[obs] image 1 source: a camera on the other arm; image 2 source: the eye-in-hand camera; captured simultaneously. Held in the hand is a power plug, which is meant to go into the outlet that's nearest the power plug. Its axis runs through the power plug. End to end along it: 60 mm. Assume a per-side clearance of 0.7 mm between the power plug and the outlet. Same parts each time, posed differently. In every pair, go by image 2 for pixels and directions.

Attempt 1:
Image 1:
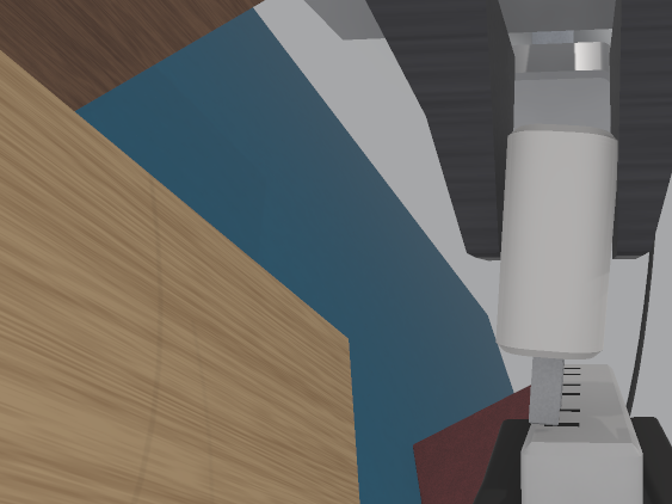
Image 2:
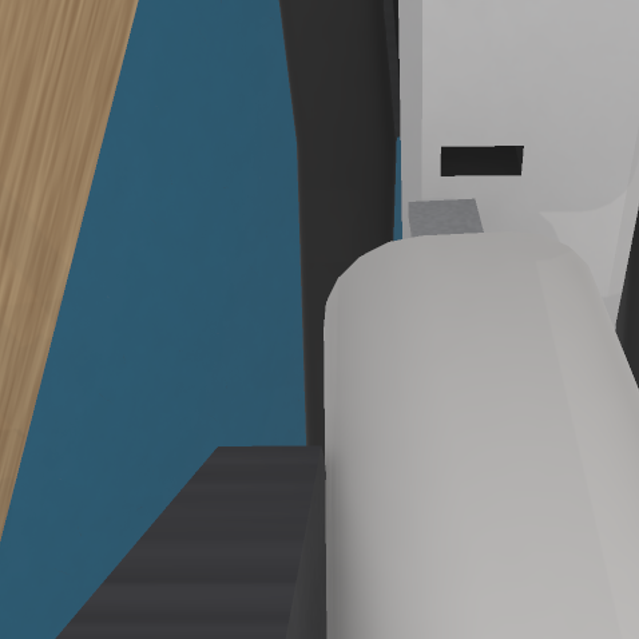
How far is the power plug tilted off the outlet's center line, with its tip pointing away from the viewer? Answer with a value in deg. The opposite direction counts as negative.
-3

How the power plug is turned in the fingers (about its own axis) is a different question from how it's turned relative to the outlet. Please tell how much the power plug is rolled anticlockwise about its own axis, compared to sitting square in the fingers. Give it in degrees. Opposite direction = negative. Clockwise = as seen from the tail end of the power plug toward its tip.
0

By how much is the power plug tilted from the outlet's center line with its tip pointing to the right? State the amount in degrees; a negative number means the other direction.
-4
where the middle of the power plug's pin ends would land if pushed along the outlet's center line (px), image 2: (439, 257)

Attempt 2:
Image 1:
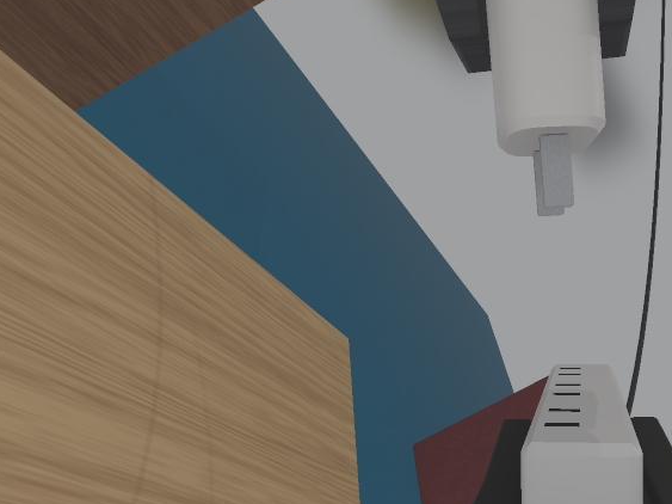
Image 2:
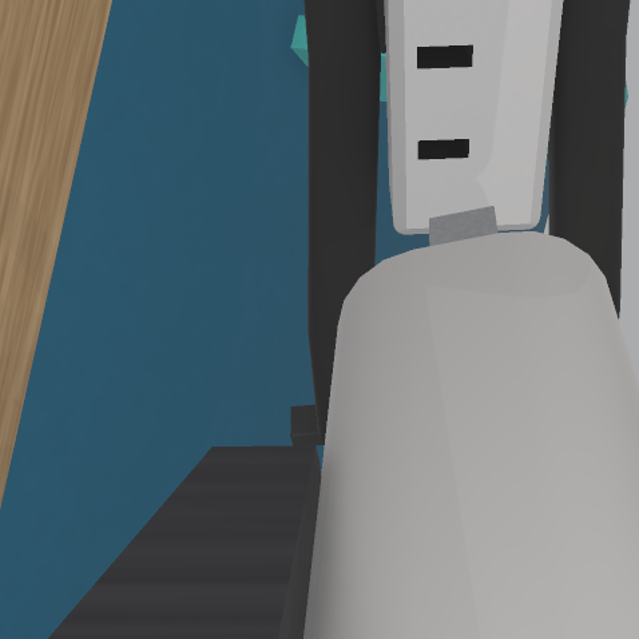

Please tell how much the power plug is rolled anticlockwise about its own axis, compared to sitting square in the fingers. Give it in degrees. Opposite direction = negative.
+12

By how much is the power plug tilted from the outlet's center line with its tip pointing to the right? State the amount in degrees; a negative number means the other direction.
+4
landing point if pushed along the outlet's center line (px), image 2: (433, 103)

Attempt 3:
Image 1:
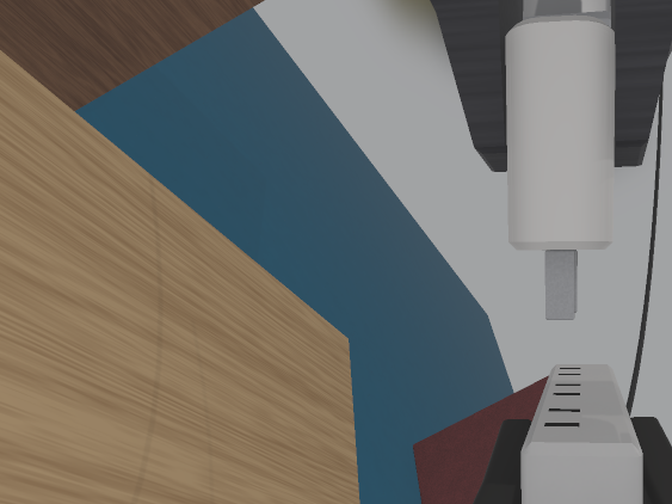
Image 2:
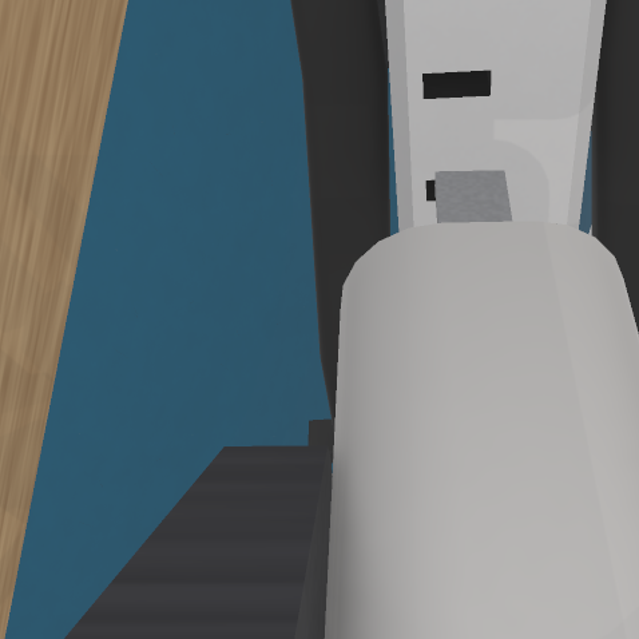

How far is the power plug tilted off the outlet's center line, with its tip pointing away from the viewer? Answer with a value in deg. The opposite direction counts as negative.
-4

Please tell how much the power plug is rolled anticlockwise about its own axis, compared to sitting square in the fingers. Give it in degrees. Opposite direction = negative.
0

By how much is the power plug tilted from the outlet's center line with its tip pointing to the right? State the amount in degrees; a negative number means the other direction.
0
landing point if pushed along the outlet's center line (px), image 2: (455, 124)

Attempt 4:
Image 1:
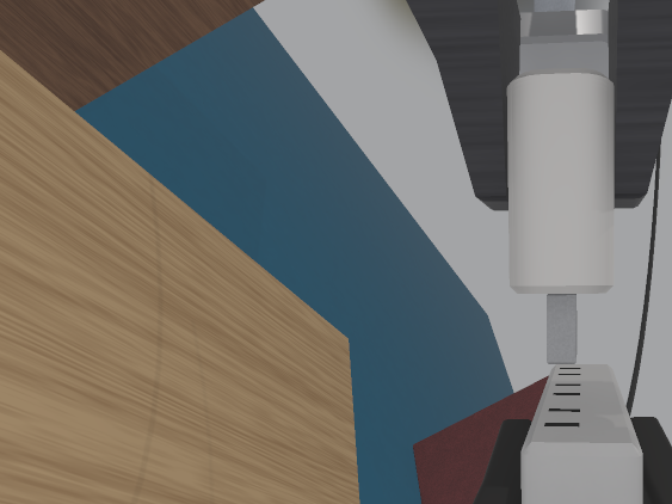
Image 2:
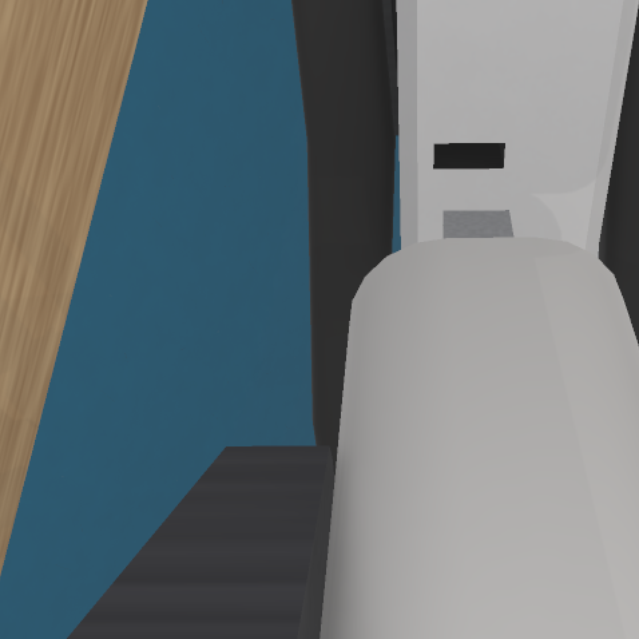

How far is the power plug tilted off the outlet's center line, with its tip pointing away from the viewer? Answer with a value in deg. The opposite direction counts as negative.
0

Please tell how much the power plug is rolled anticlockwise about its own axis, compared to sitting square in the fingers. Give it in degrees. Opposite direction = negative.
0

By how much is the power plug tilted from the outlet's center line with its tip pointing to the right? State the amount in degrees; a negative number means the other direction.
0
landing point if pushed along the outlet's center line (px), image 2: (466, 211)
